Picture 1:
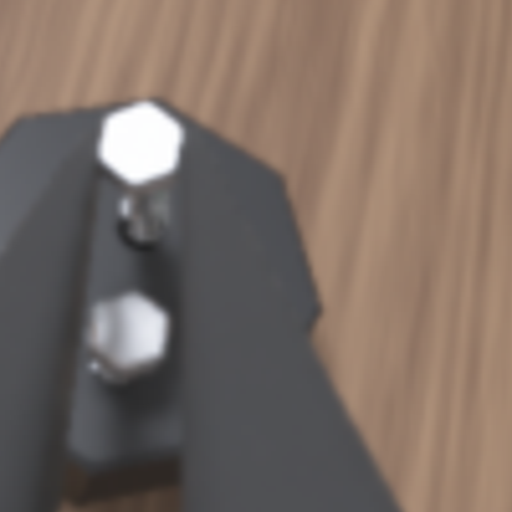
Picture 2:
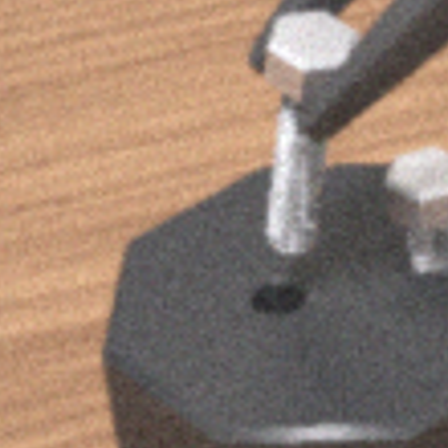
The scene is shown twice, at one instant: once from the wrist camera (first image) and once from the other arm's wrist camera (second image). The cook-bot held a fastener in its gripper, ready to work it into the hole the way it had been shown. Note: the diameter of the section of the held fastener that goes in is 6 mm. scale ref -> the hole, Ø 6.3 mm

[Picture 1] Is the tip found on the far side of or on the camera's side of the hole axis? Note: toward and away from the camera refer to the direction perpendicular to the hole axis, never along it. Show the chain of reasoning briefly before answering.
Picture 1: tip at (147,221), hole at (140,228)
Picture 2: tip at (291,237), hole at (278,297)
Let g be the gap along the axis, d the offset away from picture 1's camera, and s the offset to the right in picture 1
s ≈ 0.5 mm
In picture 1 it looks 1.3 mm out along the axis: 0.43 g + 0.9 d = 1.3
In picture 2 it looks 6.8 mm out along the axis: 0.79 g - 0.05 d + 0.61 s = 6.8
Solving: g = 8.1 mm, d = -2.4 mm
Answer: Camera's side

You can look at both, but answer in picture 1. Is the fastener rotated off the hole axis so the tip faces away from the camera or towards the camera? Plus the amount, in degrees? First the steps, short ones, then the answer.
If it were straight, the fastener would be seen about 26° from end-on
It's seen about 18° from end-on
Its rear end leans 26 - 18 = 8° towards the camera, so its tip points away from the camera
Answer: Away, 8°
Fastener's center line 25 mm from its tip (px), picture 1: (142,157)
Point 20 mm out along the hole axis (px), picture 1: (162,166)
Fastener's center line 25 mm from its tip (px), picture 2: (310,71)
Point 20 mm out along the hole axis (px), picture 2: (261,160)
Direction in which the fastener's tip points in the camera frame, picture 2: [-0.12, 0.66, 0.74]
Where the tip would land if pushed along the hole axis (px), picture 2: (297,291)
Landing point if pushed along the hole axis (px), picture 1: (138,244)
